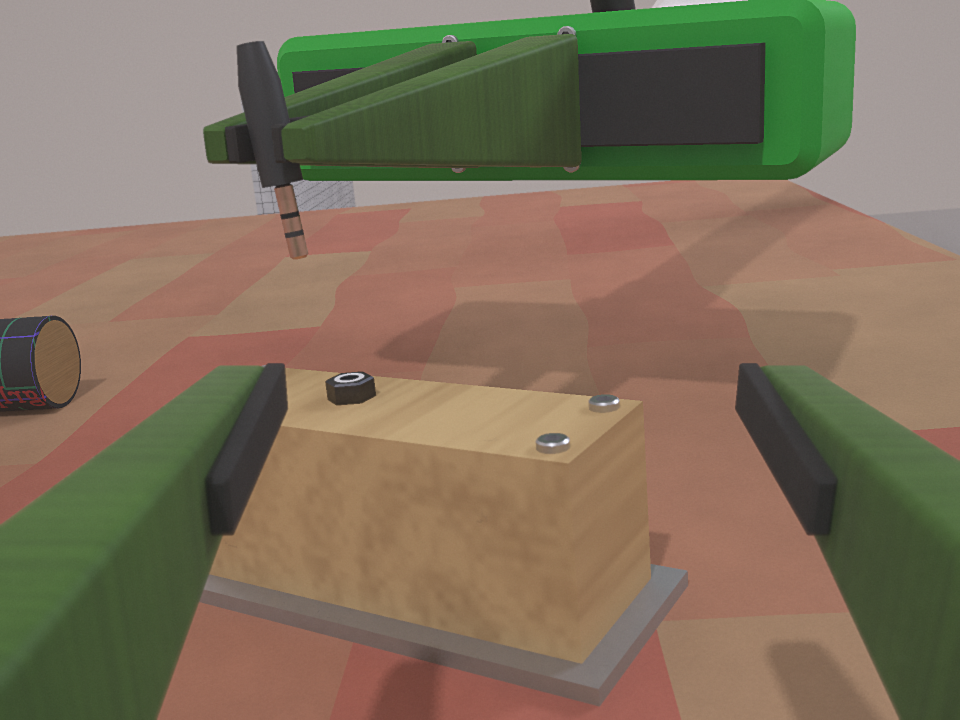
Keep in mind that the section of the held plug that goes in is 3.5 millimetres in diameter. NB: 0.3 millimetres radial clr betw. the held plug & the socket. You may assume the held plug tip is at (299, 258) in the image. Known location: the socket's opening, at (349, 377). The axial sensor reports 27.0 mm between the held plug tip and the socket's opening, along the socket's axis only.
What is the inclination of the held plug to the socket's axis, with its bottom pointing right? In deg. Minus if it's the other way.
5.2

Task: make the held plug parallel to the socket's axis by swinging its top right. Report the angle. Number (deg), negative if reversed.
5.2

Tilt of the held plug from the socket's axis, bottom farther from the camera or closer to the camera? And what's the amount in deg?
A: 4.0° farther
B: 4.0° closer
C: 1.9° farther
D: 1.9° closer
B

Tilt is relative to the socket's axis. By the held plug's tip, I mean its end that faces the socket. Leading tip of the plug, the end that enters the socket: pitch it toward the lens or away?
Away

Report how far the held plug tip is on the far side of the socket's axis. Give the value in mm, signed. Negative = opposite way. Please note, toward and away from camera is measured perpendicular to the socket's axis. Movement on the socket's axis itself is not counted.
-8.9

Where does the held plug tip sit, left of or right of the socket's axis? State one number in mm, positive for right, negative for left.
-6.4

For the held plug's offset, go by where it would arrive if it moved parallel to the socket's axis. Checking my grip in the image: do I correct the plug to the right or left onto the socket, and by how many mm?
Right, 6.4 mm
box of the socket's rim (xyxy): [339, 374, 359, 380]
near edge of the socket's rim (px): (349, 380)
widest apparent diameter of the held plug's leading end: 13 px
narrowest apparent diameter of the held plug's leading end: 1 px
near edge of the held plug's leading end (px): (299, 258)
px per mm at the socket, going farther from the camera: 1.4
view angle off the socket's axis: 73.9°
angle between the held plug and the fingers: 89.9°
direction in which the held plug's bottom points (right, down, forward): [0.19, 0.96, 0.22]
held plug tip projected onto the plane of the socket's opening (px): (318, 394)
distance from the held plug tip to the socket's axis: 11.0 mm
